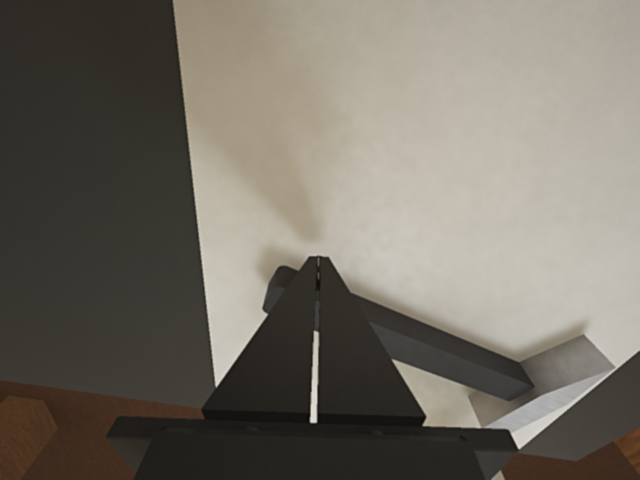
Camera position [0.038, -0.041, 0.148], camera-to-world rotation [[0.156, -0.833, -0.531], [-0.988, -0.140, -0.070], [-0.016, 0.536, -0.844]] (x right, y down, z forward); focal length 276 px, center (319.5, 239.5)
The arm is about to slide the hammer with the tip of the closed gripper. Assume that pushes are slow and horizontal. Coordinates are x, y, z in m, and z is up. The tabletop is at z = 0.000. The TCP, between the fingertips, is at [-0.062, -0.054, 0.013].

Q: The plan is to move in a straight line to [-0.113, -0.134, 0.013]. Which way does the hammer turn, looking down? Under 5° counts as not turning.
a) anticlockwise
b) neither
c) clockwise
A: b

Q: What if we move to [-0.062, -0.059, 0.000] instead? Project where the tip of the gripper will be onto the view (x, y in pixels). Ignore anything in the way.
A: [326, 250]

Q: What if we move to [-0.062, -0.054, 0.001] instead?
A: [319, 250]
